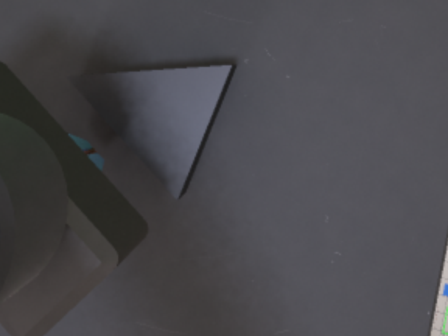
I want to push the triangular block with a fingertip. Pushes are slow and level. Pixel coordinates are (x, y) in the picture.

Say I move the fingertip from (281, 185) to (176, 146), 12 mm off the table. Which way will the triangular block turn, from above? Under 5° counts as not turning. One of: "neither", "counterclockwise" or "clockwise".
clockwise
